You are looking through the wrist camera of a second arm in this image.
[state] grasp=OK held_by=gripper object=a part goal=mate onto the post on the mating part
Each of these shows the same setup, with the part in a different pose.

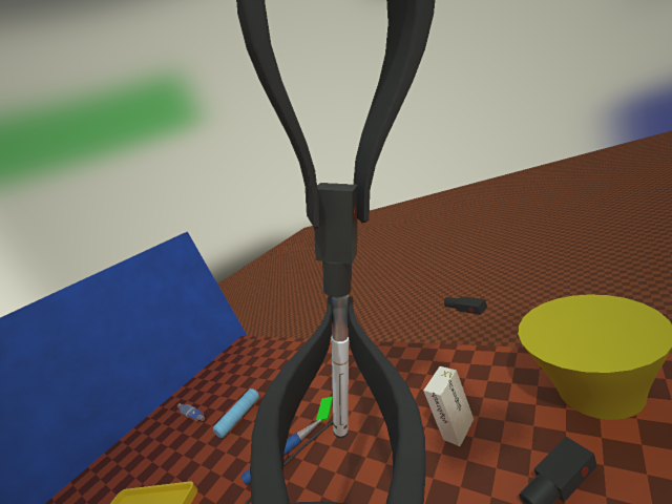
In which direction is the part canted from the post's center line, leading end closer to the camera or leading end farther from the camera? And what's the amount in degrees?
2 degrees closer
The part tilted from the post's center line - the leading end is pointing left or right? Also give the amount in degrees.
0 degrees
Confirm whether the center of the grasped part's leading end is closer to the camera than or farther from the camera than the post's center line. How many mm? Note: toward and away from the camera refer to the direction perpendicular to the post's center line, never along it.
0.6 mm closer
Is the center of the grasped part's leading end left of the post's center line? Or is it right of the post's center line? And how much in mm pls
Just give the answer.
1.5 mm left
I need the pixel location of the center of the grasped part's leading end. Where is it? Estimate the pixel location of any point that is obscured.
[337, 289]
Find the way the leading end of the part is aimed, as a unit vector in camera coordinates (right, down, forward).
[0.00, 0.90, 0.45]

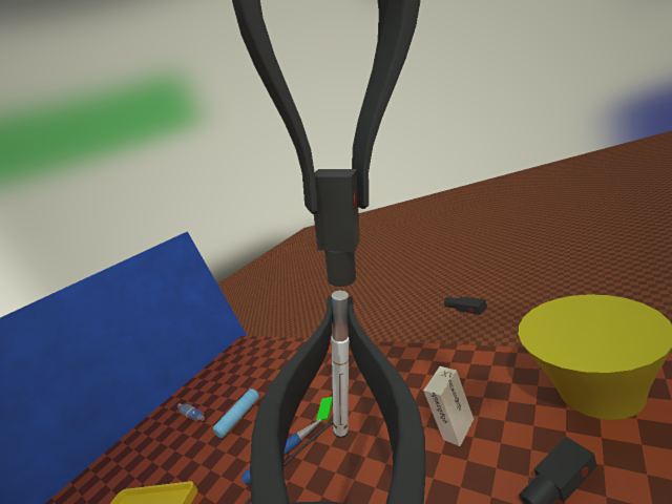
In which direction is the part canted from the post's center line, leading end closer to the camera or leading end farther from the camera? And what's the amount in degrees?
1 degree farther
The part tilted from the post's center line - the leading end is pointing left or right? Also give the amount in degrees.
4 degrees right
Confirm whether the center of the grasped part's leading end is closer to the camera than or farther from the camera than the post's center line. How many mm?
1.1 mm closer
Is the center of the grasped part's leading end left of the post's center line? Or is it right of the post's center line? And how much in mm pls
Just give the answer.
1.1 mm right
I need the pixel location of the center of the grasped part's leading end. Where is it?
[341, 279]
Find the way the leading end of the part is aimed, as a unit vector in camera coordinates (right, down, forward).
[0.06, 0.87, 0.49]

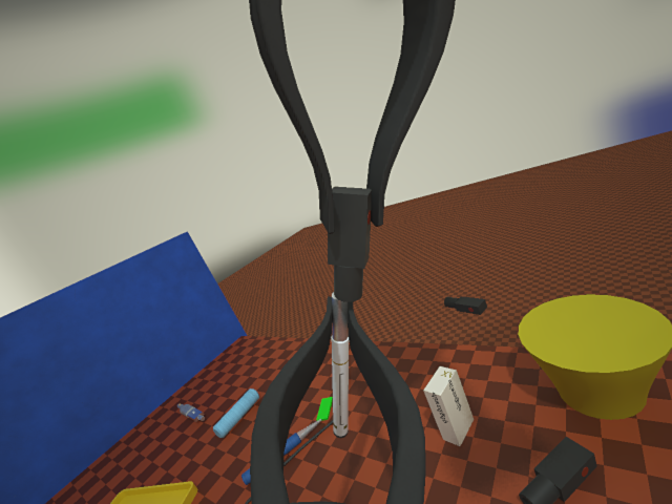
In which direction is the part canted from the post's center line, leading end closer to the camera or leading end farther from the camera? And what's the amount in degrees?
3 degrees closer
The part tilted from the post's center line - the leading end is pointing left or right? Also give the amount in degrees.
1 degree left
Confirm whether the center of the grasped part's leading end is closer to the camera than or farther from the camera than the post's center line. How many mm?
3.1 mm closer
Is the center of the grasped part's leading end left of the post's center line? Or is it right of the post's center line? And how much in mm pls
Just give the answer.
4.9 mm right
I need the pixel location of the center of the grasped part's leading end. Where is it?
[348, 294]
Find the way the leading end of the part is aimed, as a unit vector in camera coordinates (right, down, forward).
[-0.01, 0.91, 0.42]

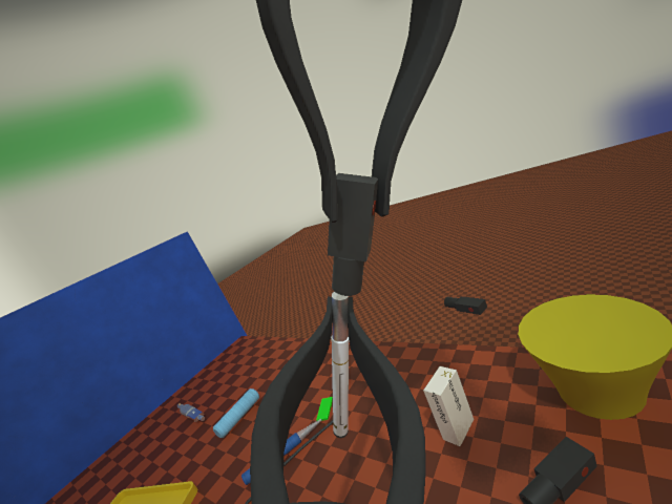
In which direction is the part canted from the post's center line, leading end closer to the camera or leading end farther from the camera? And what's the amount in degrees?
1 degree closer
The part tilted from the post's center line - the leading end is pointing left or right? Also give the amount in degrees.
4 degrees left
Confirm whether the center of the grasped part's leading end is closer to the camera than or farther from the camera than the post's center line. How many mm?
8.7 mm closer
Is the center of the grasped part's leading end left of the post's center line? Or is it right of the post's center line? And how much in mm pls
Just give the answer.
3.9 mm right
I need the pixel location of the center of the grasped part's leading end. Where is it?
[346, 288]
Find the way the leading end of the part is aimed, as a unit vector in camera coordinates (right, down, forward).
[-0.07, 0.89, 0.45]
